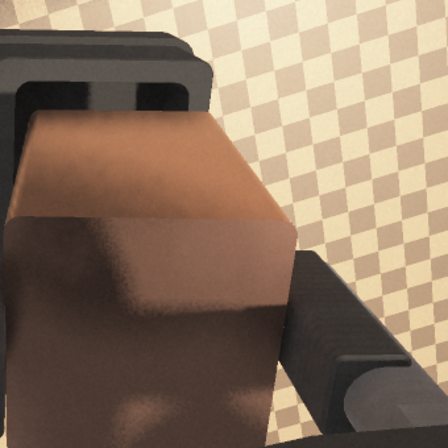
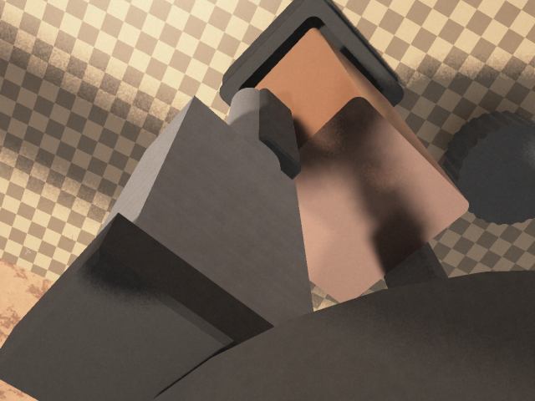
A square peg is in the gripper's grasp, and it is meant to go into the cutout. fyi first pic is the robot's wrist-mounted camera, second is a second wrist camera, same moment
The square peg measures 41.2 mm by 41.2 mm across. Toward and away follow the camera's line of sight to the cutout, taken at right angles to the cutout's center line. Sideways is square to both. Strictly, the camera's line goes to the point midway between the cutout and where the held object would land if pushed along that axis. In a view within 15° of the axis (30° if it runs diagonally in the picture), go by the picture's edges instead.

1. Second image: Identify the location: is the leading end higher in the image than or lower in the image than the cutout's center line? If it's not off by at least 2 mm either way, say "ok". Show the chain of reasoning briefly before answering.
Leading end at (312,108), cutout at (310,93)
Gap along the axis ≈ 26.1 mm
Pushed straight in, it lands at (310,93)
Its miss has a component of 0.0 px toward the bottom of the picture
Scale that way ≈ 2.45 px/mm
Offset = 0.0 / 2.45 = 0.0 mm
Final answer: ok
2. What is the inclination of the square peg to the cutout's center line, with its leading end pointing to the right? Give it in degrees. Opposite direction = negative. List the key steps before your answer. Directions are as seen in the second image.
Leading end at (312,108)
50 mm back along its center line: (334,168)
If it were straight, that would be at (318,151)
The difference has a component of 17.8 px to the right
At about 3.67 px/mm, that's 17.8 / 3.67 = 4.9 mm
Its tail end leans asin(4.9 / 50) = 6° that way, so its leading end points to the left
Final answer: -6
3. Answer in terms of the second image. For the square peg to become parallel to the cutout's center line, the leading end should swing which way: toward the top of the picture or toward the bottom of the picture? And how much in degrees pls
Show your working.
Leading end at (312,108)
50 mm back along its center line: (334,168)
If it were straight, that would be at (318,151)
The difference has a component of 18.0 px toward the bottom of the picture
At about 3.47 px/mm, that's 18.0 / 3.47 = 5.2 mm
Its tail end leans asin(5.2 / 50) = 6° that way, so its leading end points toward the top of the picture
Final answer: 6° down
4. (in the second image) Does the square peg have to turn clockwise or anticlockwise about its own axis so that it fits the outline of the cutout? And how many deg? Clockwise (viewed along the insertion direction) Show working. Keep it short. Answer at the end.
Across its leading end, its midline runs from (273,147) to (355,66)
Matched to the cutout, that would run from (272,146) to (356,67)
So it's rolled about 2° anticlockwise
Final answer: 2° clockwise
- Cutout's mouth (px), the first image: (98,168)
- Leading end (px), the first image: (117,199)
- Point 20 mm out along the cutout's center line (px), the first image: (112,192)
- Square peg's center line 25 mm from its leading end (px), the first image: (123,237)
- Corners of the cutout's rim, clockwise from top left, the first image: (15,80), (191,82), (172,247), (11,248)
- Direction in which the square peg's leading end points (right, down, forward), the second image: [-0.05, -0.49, 0.87]
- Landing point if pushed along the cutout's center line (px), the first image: (98,168)
